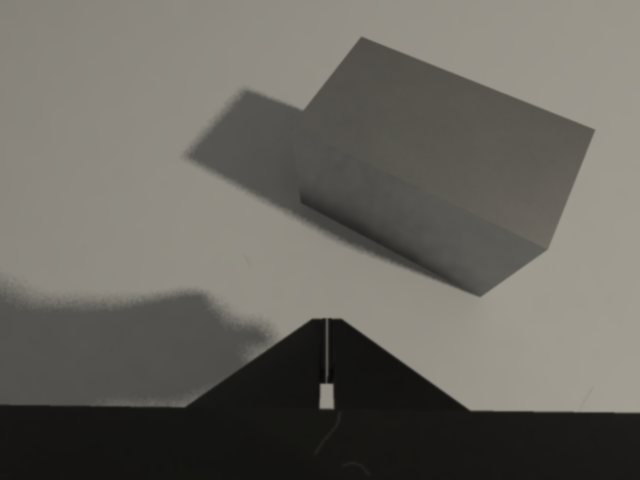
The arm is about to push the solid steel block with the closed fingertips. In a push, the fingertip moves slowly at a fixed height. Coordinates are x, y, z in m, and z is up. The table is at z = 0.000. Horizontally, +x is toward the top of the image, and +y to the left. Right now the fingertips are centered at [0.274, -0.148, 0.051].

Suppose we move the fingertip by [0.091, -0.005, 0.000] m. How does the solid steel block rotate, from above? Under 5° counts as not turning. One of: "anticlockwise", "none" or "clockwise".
clockwise

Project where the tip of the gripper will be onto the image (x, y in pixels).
[337, 86]

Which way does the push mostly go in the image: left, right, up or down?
up

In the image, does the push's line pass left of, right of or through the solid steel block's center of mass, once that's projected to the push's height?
Left of it
